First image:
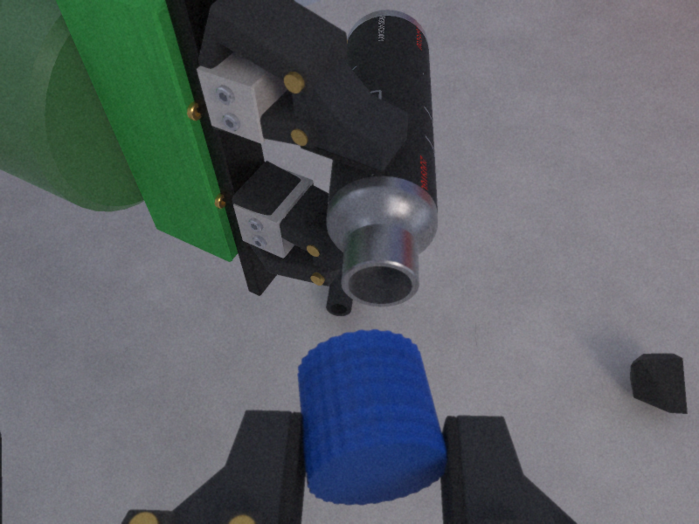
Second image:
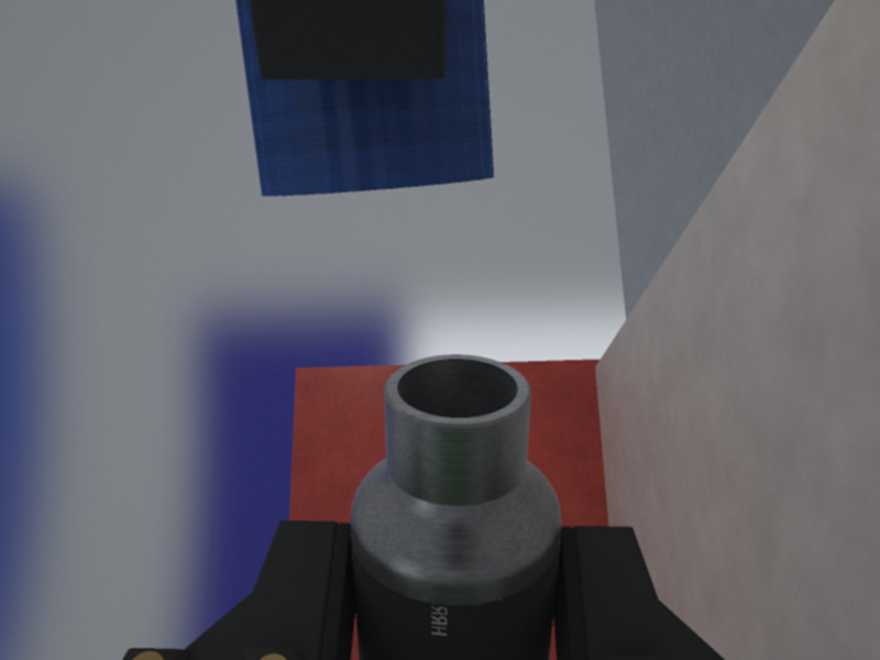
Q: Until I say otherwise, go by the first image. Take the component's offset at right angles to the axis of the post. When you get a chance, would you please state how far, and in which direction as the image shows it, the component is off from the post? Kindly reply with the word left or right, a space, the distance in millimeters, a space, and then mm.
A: left 3.7 mm
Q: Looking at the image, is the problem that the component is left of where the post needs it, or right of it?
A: It's left of it.
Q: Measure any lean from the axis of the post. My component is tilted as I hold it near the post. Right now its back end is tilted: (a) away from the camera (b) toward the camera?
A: b
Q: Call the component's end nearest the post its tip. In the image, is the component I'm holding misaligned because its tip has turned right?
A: No
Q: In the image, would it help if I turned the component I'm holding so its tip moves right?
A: Yes
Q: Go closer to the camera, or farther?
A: Farther.
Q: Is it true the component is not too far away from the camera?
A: Yes
